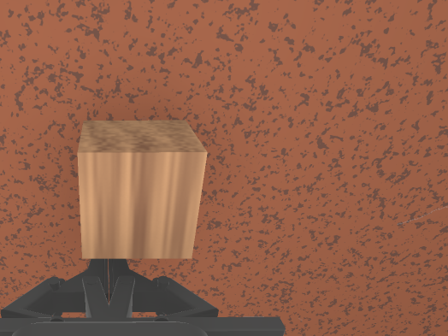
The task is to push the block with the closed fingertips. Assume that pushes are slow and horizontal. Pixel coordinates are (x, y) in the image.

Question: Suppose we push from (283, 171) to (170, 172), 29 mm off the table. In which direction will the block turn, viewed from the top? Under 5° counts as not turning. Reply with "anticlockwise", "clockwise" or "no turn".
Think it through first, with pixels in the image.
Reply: In the image, it goes mostly left.
The center of mass is at (135, 187). Projected to the push's height, it's at (137, 200).
The push's line passes above the center of mass.
Pushing left, above the center of mass, turns it counterclockwise.
Answer: anticlockwise
